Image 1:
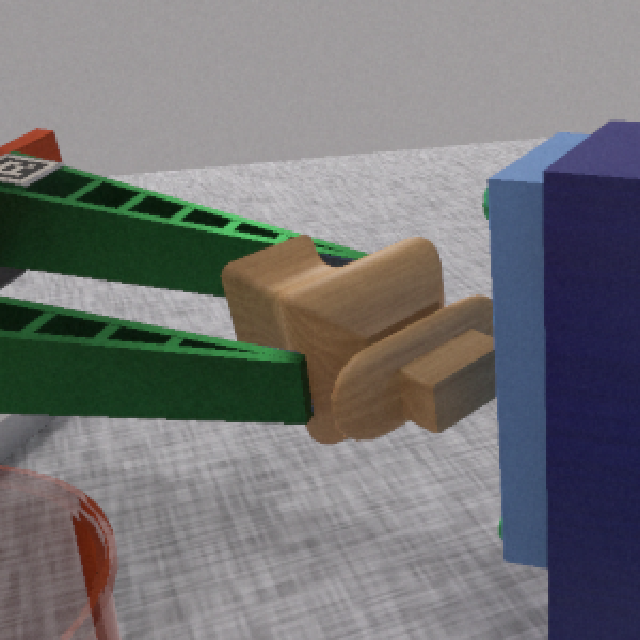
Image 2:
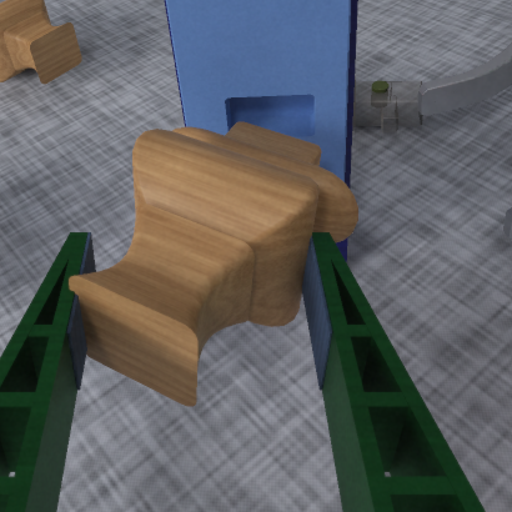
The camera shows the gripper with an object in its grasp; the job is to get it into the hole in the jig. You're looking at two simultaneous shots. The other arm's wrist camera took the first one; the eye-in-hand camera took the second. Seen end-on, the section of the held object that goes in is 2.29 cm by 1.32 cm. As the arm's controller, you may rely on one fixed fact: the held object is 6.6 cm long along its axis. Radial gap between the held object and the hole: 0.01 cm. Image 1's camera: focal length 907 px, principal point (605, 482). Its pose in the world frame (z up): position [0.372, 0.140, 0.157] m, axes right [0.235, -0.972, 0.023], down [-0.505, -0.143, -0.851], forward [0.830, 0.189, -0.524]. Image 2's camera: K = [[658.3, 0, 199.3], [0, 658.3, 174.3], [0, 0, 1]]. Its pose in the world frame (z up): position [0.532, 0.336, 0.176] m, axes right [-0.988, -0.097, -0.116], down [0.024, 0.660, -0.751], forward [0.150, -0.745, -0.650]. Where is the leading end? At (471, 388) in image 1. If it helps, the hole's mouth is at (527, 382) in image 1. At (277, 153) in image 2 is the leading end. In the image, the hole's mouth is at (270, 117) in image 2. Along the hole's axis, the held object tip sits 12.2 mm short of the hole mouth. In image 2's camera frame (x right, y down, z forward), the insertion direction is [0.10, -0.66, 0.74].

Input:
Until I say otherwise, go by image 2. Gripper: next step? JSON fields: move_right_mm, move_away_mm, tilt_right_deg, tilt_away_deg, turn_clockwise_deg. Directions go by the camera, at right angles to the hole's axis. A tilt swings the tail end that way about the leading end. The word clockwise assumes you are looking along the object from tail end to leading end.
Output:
{"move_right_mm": -1.9, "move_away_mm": -2.1, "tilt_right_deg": 23, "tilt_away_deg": 4, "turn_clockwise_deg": -7}
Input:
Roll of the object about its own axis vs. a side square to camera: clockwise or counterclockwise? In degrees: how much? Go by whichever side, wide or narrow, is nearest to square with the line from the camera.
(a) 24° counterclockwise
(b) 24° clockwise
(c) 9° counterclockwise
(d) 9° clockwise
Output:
a
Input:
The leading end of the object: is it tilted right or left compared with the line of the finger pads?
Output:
right
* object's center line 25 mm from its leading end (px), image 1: (390, 349)
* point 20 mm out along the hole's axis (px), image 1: (440, 371)
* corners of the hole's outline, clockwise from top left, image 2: (224, 97), (315, 94), (315, 136), (228, 138)
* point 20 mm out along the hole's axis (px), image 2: (269, 167)
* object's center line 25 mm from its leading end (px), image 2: (232, 211)
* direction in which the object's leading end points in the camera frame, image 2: [0.48, -0.55, 0.69]
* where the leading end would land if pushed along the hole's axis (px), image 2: (277, 124)
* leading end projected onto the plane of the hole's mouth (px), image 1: (525, 395)
